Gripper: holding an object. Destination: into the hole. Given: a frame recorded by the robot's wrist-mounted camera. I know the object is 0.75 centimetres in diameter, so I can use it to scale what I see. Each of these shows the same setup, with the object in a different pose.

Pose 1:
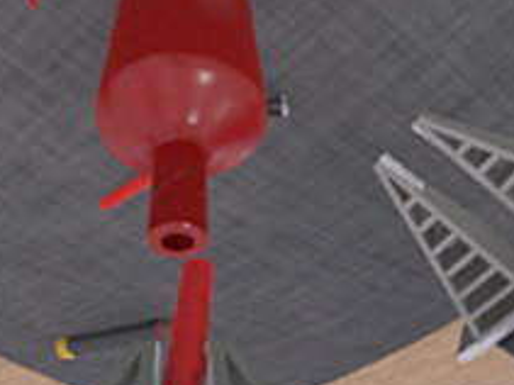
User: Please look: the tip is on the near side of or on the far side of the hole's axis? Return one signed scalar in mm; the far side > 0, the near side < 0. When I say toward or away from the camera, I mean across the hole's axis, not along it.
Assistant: -3.0
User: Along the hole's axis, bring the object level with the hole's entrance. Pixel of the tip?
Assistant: x=197, y=235
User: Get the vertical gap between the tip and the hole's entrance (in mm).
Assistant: 10.3 mm

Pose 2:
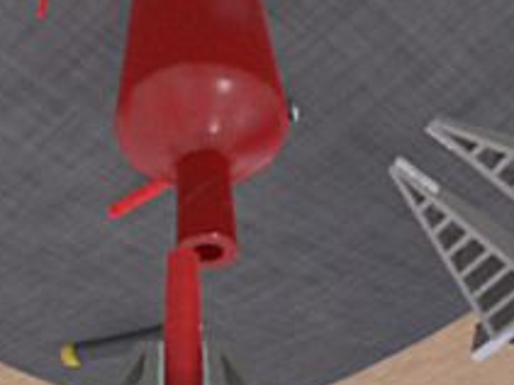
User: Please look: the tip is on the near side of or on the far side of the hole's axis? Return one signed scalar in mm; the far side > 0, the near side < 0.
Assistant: -9.0
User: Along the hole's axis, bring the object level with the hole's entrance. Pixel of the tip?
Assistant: x=181, y=232
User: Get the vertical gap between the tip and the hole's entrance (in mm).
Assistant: 7.5 mm

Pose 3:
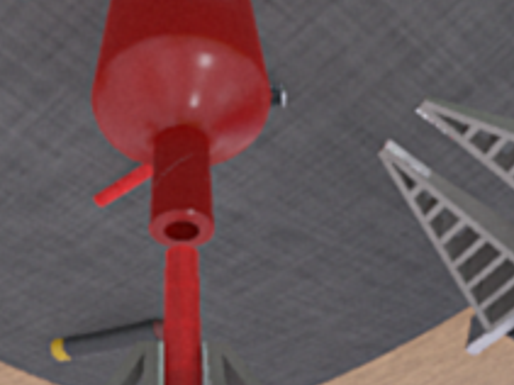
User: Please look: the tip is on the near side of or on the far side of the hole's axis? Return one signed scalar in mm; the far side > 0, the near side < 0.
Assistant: 0.0
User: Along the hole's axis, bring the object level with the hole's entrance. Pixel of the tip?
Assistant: x=181, y=231
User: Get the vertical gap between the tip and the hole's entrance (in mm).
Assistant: 7.0 mm

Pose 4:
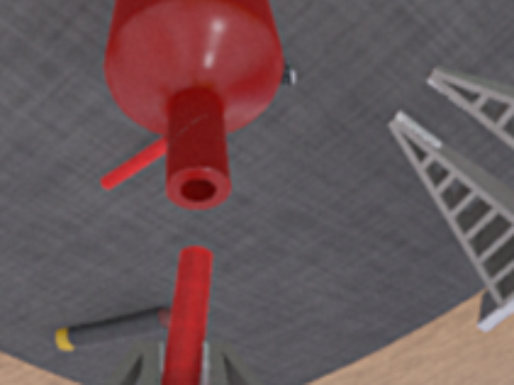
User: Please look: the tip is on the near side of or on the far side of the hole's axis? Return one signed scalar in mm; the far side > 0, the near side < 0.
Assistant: 9.3
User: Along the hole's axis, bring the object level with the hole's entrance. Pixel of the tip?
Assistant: x=195, y=214
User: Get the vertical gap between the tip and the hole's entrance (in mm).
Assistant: 12.8 mm

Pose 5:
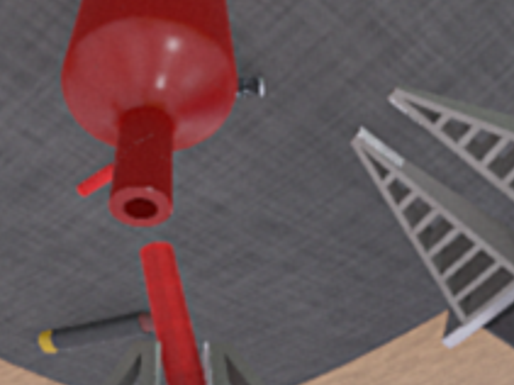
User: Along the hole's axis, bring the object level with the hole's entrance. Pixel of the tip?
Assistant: x=157, y=209
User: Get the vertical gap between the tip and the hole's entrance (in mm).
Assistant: 12.6 mm

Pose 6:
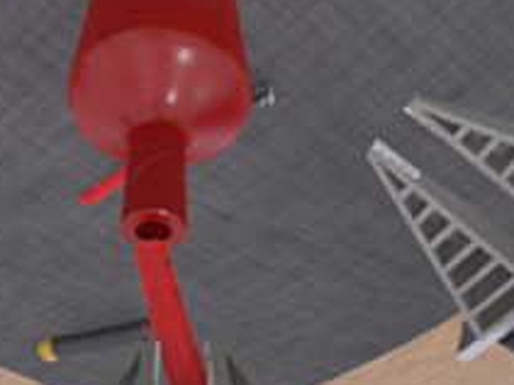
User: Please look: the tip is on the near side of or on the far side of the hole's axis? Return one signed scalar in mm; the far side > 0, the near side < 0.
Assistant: 1.3
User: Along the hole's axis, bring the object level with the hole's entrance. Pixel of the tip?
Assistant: x=150, y=235
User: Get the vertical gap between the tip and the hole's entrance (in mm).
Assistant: 4.0 mm

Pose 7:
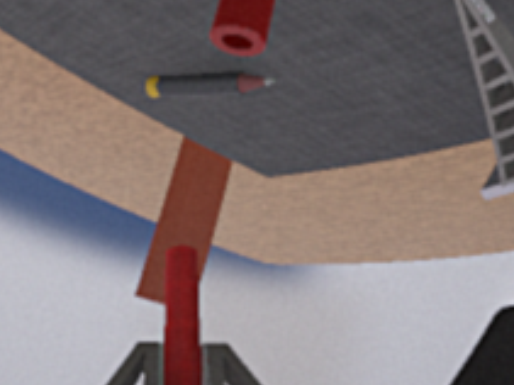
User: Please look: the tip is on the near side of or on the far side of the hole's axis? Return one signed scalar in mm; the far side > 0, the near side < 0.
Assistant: 1.8
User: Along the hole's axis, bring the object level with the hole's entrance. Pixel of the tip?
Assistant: x=238, y=45
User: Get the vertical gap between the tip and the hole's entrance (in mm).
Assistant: 58.1 mm

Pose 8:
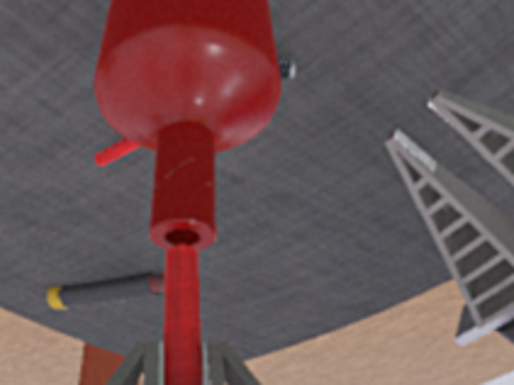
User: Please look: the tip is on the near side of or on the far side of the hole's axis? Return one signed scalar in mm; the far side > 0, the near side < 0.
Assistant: 1.4
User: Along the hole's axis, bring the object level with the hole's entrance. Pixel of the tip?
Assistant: x=182, y=240
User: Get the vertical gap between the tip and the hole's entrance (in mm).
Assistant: 3.8 mm
